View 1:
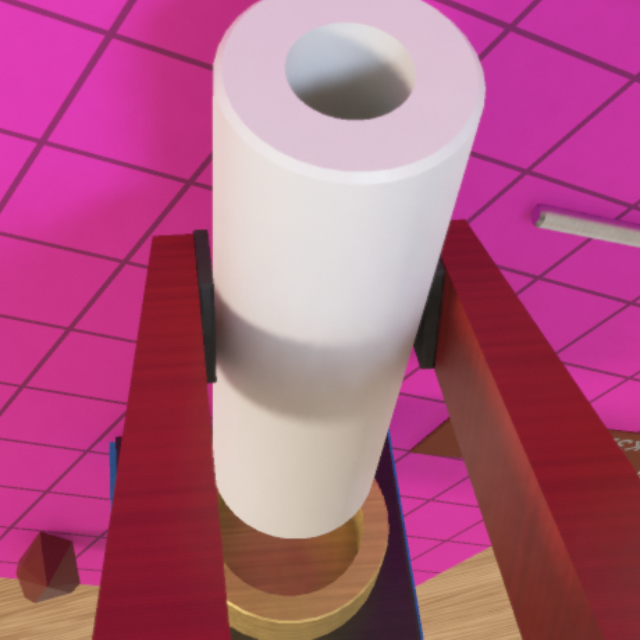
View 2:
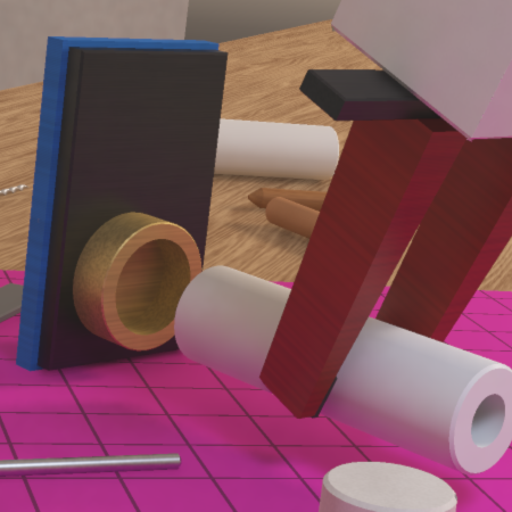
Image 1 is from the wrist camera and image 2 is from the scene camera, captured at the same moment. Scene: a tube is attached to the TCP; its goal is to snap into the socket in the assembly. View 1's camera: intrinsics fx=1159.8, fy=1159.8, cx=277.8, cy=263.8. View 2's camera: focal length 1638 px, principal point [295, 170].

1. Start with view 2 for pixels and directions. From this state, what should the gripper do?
Shift the tube 1.3 mm toward the top of the picture and 0.7 mm to the near side. Then slide it straight in.
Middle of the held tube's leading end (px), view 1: [293, 460]
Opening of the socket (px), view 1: [287, 520]
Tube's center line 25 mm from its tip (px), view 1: [302, 397]
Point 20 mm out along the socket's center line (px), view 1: [293, 480]
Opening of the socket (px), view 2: [153, 287]
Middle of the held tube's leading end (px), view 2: [211, 314]
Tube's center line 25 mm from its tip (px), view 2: [271, 337]
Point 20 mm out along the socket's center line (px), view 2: [198, 304]
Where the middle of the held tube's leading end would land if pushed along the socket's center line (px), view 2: [153, 291]
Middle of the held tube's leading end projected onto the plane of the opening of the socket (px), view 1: [286, 513]
